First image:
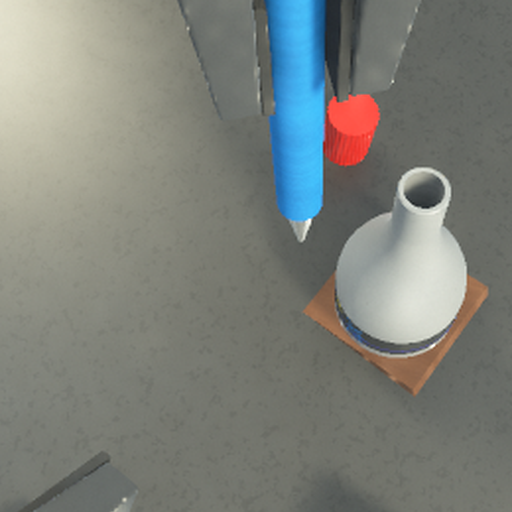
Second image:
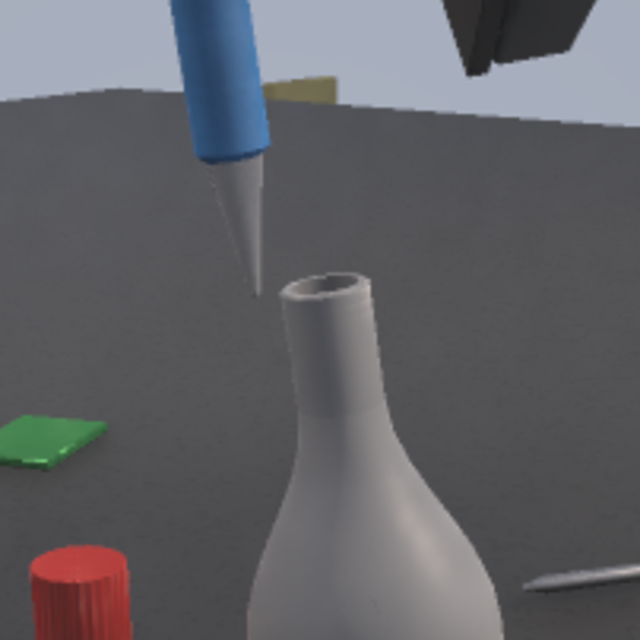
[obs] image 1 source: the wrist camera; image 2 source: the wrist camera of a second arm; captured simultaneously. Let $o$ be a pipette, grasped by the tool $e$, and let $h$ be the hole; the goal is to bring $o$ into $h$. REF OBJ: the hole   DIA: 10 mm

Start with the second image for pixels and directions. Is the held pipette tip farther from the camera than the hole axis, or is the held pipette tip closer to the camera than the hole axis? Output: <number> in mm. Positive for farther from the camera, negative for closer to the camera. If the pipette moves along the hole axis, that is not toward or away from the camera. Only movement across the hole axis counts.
-32.3
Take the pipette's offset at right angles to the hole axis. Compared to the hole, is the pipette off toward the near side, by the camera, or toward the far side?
Toward the near side, 32.3 mm.
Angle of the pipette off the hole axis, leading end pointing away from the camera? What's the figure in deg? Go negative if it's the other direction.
0
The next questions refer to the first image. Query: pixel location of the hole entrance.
[424, 189]
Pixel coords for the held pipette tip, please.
[301, 238]
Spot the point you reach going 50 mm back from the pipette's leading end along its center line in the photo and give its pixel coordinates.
[296, 110]
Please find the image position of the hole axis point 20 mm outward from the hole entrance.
[436, 145]
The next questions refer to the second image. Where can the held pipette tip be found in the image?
[255, 294]
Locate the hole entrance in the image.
[324, 284]
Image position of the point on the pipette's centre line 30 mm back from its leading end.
[216, 47]
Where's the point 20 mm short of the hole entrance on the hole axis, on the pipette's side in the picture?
[304, 146]
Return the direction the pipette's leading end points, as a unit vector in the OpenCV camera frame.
[0.15, 0.93, 0.33]
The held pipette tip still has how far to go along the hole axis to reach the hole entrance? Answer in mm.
7.8 mm
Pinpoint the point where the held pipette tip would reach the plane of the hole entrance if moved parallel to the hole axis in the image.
[264, 355]
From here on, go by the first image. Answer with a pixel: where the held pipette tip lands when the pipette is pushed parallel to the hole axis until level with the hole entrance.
[301, 253]
